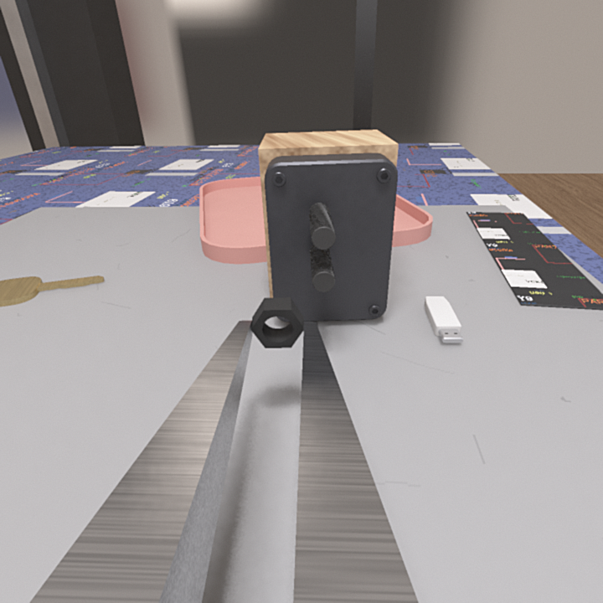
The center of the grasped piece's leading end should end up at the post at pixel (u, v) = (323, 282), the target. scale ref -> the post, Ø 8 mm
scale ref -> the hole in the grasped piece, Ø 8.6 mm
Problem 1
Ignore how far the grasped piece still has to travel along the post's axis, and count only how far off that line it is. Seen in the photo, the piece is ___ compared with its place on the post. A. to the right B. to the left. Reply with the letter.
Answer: B
